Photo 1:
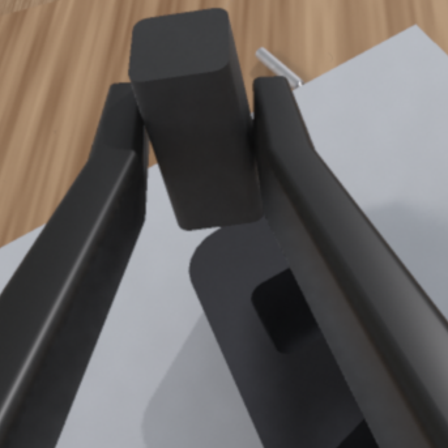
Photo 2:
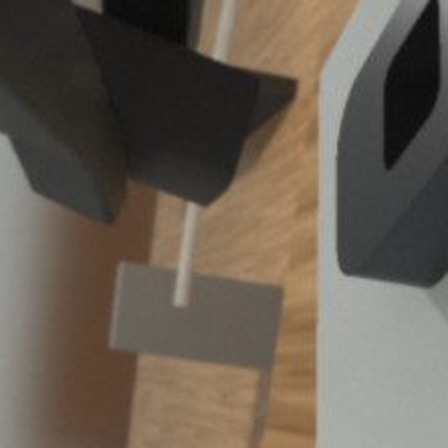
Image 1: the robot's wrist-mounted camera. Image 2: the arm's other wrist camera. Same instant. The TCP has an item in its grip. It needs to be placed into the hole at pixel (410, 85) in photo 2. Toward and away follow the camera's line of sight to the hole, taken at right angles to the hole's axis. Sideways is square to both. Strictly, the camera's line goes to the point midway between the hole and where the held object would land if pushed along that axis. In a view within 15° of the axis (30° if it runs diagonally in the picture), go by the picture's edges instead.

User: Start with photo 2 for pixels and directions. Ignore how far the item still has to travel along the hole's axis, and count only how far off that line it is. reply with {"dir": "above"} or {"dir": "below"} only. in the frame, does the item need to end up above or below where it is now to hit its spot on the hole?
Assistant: {"dir": "above"}

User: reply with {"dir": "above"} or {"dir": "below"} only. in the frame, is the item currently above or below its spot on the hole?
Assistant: {"dir": "below"}

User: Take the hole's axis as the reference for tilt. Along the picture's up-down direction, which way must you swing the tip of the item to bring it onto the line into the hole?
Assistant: Upward

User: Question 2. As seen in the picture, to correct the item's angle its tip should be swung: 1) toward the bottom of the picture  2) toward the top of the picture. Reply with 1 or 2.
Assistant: 2

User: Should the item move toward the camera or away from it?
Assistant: toward
